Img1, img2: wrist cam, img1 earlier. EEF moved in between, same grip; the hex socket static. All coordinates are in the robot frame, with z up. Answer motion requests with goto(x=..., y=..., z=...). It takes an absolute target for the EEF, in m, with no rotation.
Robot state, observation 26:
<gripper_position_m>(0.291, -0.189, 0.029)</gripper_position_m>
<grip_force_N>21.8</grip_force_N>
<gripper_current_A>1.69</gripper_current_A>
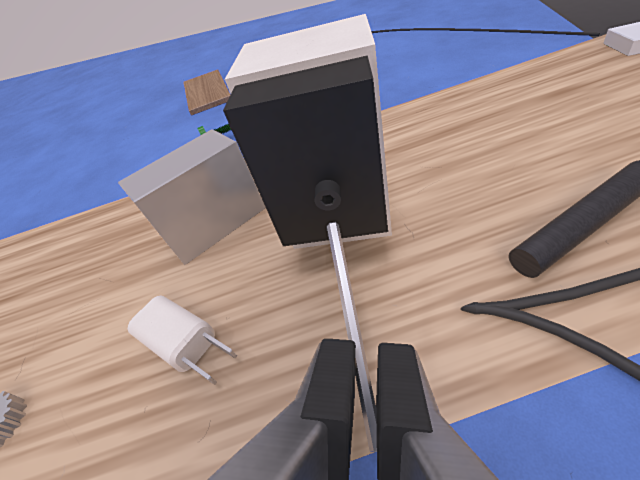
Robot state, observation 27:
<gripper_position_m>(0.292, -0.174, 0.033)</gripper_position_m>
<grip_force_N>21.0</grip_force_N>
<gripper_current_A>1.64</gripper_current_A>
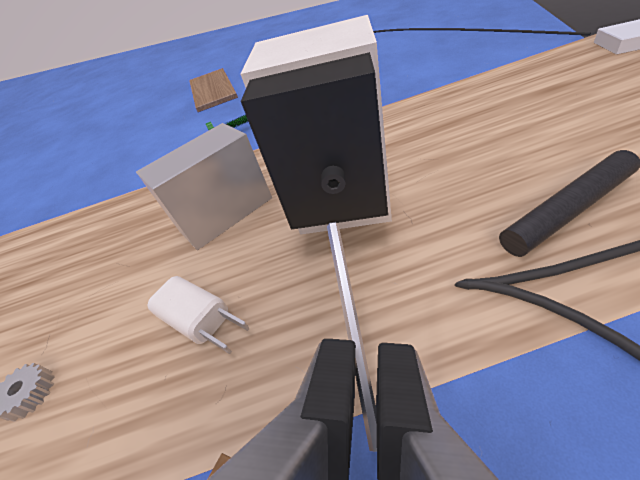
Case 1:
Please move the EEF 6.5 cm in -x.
goto(x=0.227, y=-0.174, z=0.033)

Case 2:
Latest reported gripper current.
1.64 A
